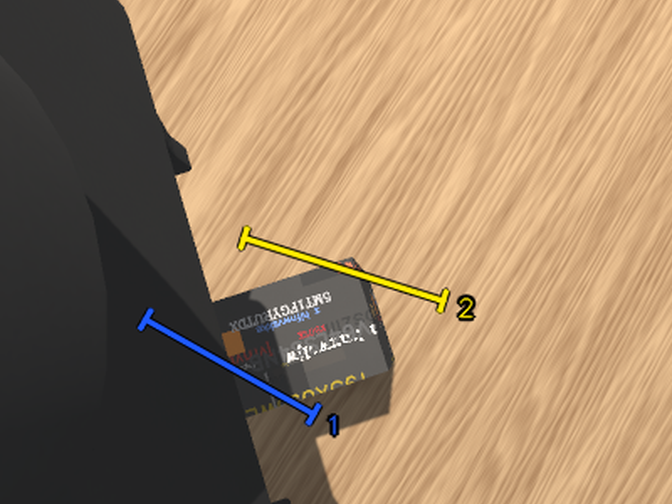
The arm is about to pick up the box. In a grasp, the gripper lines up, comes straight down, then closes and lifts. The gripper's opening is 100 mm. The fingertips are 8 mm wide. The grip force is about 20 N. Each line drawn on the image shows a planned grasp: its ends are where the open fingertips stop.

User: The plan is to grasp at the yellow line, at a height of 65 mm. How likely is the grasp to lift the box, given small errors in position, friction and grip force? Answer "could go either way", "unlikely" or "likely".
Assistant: unlikely
